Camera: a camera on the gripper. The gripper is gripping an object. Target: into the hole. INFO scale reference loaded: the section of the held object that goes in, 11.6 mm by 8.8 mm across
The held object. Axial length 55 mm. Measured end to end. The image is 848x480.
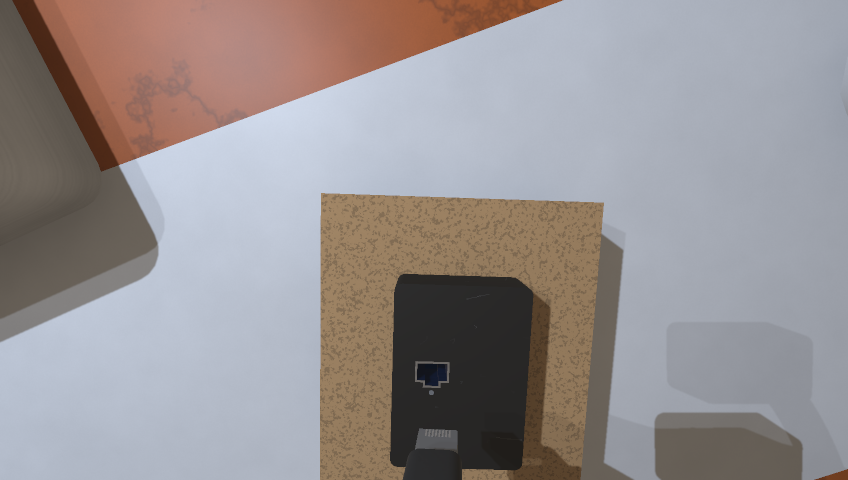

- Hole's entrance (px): (432, 372)
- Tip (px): (438, 439)
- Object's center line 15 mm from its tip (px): (434, 473)
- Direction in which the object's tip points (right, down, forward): [0.10, -0.04, 0.99]
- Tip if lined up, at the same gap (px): (435, 429)
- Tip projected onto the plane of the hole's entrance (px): (434, 380)
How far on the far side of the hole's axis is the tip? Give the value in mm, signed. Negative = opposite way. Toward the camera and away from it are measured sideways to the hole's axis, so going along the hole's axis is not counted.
3.4
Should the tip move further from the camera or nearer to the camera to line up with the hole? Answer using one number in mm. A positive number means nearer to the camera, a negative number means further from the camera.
3.4
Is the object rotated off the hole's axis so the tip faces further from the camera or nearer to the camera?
Further
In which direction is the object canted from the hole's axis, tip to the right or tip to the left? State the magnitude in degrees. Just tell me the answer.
Right, 5.8°
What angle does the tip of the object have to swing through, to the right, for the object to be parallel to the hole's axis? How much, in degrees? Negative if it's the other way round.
-5.8
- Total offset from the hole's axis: 3.5 mm
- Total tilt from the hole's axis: 7.1°
